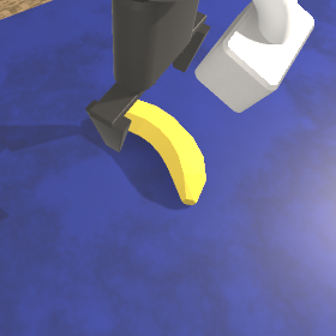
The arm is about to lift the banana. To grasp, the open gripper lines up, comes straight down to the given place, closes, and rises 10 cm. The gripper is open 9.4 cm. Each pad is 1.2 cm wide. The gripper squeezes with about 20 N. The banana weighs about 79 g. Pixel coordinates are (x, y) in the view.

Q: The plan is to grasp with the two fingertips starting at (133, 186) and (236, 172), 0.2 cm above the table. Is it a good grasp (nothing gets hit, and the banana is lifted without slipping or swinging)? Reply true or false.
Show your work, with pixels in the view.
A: Way in: clear.
The fingers overlap it by 2.6 cm from their tips.
Width at the pads: 3.2 cm
Once gripped, the pads press on it about 10° from head-on.
Weight: about 79 g
Center of mass: (159, 137), 4.4 cm horizontally from the middle of where it's gripped
The pads can hold that.
Answer: true
